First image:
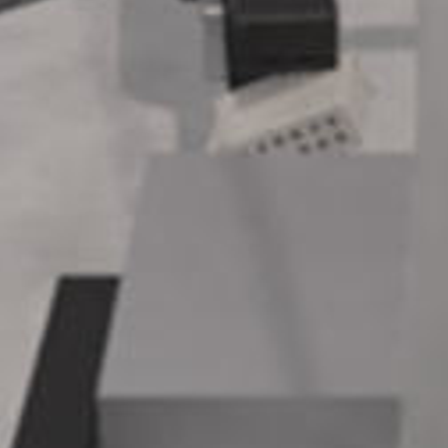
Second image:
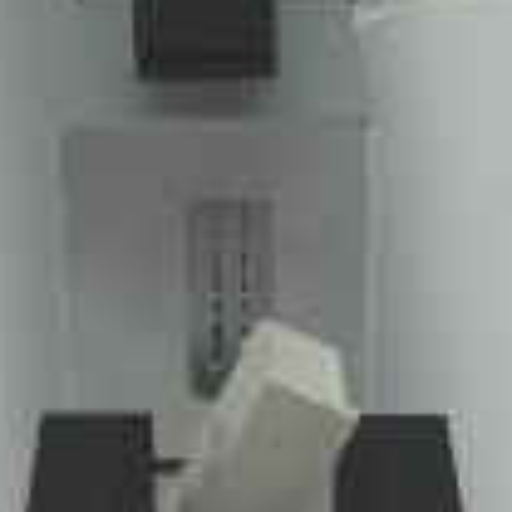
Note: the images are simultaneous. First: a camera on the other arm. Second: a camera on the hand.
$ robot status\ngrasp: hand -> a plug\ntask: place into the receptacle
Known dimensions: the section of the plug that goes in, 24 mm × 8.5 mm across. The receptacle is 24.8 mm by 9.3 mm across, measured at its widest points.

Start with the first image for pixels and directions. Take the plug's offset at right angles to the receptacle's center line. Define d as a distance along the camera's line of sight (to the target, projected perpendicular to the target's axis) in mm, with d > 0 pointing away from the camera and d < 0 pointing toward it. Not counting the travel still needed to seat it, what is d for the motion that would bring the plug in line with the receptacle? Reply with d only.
1.4
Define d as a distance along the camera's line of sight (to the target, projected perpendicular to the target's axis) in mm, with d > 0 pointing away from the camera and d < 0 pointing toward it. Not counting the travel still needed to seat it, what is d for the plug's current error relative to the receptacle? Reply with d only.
-1.4
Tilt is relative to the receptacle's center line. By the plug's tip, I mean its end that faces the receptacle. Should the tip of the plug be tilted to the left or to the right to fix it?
The tip should be tilted to the right.
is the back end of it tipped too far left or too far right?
right
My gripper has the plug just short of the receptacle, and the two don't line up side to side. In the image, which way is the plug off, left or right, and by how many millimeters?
Left, 2.9 mm
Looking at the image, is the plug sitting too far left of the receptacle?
Yes
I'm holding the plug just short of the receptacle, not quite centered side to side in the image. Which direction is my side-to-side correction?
Rightward.
